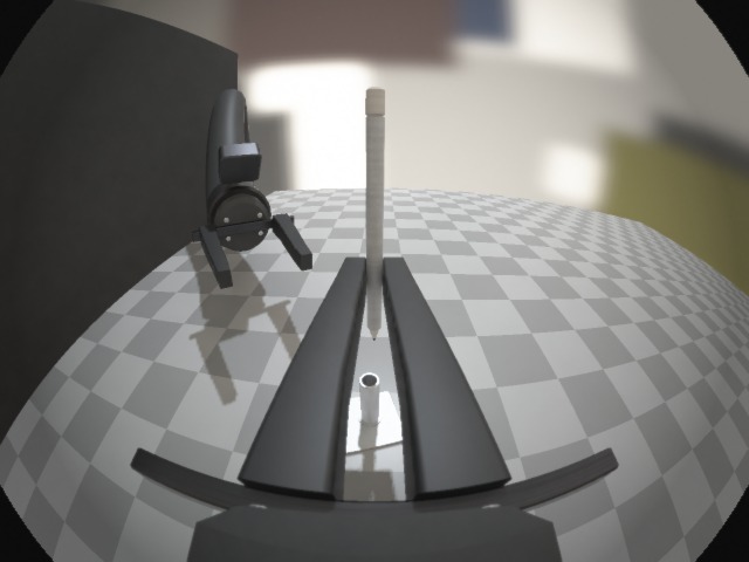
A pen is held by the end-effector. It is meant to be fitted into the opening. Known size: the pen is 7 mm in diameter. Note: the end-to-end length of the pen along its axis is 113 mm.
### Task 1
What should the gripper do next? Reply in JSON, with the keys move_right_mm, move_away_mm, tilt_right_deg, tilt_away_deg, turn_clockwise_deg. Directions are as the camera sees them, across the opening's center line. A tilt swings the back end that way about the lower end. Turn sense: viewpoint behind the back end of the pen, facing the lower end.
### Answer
{"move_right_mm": -2.6, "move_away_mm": -9.7, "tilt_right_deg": 0, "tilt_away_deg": 0, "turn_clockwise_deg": 0}

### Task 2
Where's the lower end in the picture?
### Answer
[374, 340]

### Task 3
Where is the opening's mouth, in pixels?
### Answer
[369, 380]

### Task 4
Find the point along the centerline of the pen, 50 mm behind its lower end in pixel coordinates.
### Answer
[374, 248]

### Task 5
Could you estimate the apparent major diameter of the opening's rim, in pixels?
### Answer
16 px

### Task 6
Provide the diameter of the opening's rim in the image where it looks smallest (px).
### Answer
12 px

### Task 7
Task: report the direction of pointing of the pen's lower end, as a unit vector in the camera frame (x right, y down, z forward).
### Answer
[0.00, 0.87, 0.49]

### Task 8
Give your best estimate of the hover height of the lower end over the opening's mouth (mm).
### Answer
20.3 mm

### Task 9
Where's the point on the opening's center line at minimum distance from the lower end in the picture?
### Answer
[368, 354]

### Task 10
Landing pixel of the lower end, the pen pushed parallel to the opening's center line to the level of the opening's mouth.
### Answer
[374, 366]
